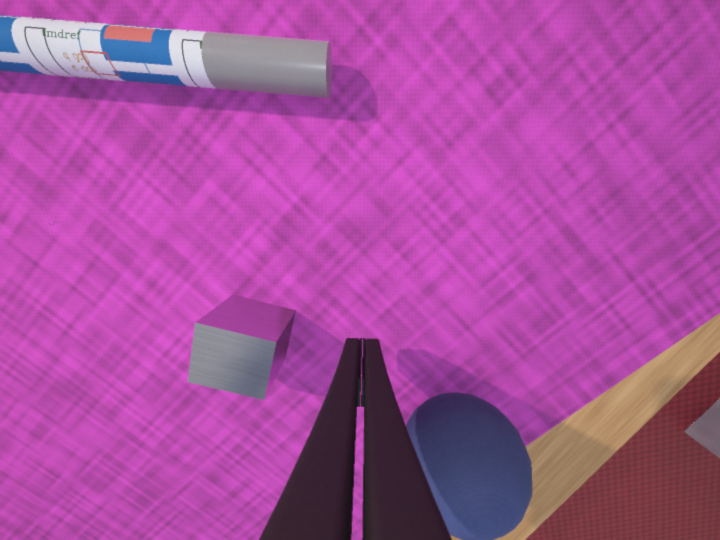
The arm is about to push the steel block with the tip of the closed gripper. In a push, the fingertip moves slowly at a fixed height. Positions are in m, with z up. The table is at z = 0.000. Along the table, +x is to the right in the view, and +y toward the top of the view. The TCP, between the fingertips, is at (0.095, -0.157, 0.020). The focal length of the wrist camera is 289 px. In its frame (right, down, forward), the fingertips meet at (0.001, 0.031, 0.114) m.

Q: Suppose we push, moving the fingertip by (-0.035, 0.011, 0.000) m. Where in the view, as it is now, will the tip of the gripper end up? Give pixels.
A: (272, 322)

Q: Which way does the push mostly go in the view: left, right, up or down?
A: left

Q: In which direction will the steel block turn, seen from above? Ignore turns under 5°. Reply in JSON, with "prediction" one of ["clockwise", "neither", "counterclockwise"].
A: {"prediction": "counterclockwise"}

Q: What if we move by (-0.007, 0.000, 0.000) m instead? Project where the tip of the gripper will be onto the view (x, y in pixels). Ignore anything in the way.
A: (344, 349)
